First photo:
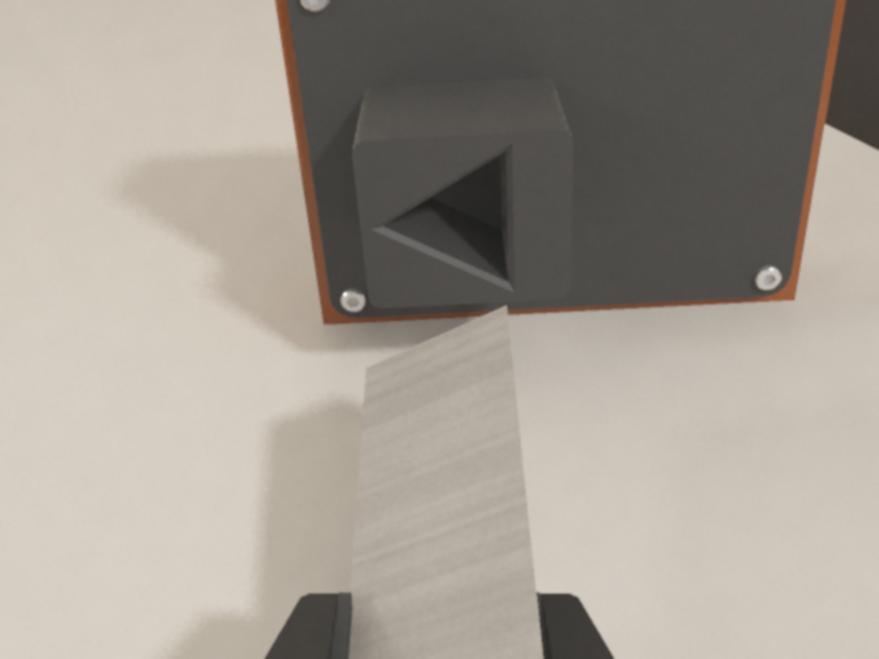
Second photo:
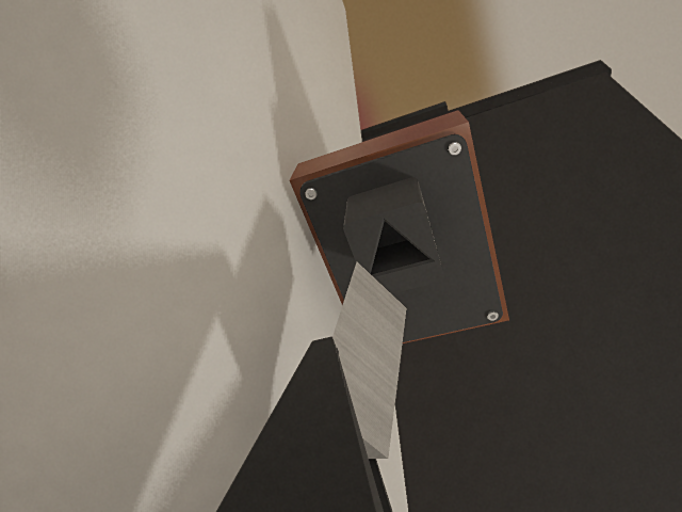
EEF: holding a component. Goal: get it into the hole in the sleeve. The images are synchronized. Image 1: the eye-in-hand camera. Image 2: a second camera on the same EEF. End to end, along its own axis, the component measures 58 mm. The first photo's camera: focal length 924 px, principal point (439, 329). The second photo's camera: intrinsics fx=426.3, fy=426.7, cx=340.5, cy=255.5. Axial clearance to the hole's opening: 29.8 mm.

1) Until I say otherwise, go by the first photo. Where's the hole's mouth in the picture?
(465, 224)

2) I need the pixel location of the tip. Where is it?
(457, 367)

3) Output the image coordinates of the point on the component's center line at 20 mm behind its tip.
(460, 462)

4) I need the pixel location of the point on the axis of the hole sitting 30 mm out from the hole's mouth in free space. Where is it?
(471, 310)

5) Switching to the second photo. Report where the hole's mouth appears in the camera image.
(394, 253)

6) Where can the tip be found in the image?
(367, 295)

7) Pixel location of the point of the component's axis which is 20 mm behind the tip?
(357, 333)

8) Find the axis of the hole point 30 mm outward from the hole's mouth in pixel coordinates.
(398, 294)

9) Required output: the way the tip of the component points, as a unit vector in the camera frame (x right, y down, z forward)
[0.20, -0.52, 0.83]

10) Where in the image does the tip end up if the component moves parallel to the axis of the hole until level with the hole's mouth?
(368, 254)

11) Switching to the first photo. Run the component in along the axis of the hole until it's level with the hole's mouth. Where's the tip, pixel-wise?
(454, 276)

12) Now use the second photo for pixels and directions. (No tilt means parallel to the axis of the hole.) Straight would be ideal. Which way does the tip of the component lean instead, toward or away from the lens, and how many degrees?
Toward the lens, 2.1°

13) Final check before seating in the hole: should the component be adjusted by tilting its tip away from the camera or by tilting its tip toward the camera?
It should be adjusted by tilting its tip 2.1° away from the camera.

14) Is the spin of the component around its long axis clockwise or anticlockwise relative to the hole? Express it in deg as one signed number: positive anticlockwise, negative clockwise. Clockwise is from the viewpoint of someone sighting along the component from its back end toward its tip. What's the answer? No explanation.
-3.4

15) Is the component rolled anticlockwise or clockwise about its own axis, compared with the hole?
Clockwise

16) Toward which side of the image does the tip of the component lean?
Right

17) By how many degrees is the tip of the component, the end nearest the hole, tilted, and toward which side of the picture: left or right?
7.9° to the right

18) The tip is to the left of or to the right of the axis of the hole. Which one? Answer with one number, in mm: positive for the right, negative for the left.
-11

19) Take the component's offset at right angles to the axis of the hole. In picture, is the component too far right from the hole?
No

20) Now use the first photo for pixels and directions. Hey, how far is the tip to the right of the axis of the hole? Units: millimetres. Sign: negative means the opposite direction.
-3

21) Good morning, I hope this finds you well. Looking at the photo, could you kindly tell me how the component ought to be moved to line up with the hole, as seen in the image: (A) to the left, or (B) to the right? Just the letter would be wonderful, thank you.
B
